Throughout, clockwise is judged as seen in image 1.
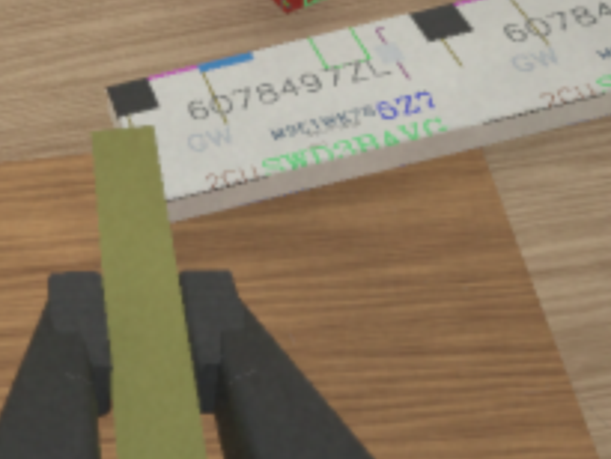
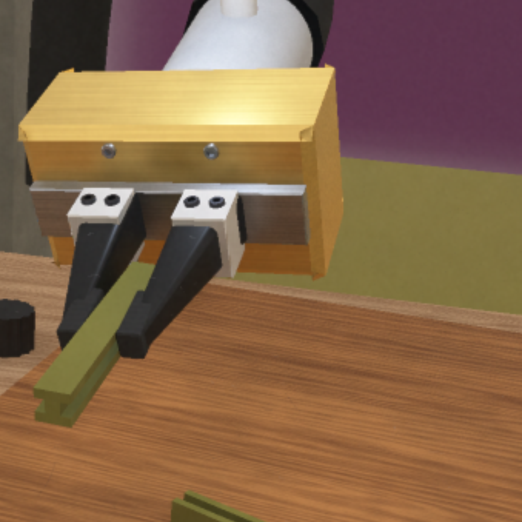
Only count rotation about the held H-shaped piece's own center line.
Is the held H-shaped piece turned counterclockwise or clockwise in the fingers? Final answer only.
counterclockwise
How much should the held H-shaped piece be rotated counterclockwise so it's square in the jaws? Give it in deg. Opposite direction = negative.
-6.5
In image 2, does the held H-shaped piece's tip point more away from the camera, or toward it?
toward
